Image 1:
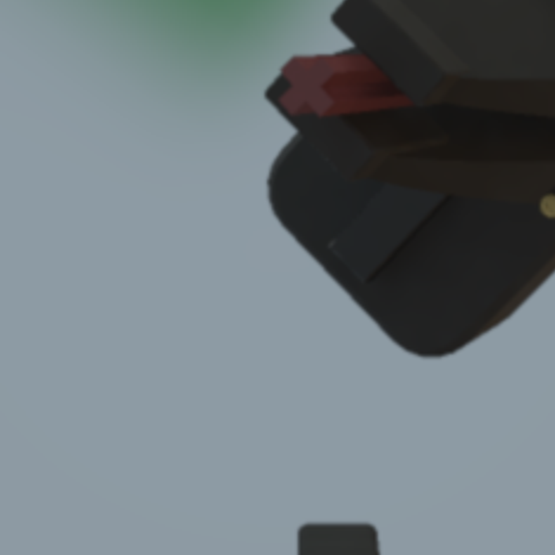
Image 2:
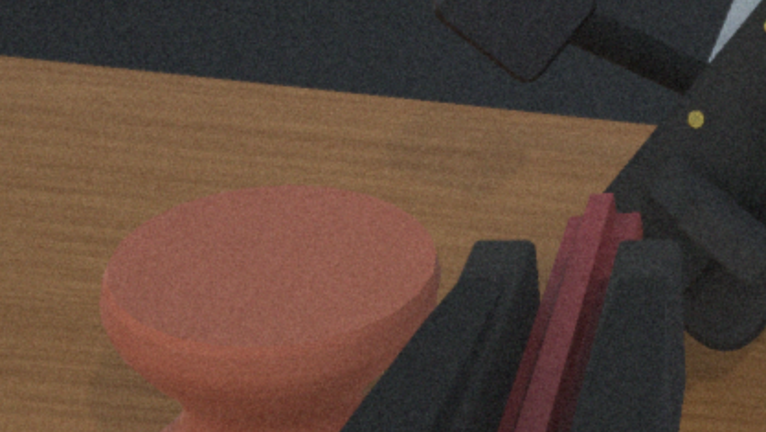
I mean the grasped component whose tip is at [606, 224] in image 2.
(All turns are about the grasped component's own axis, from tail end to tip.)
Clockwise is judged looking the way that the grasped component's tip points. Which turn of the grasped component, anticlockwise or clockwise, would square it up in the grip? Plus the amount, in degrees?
clockwise, 4 degrees
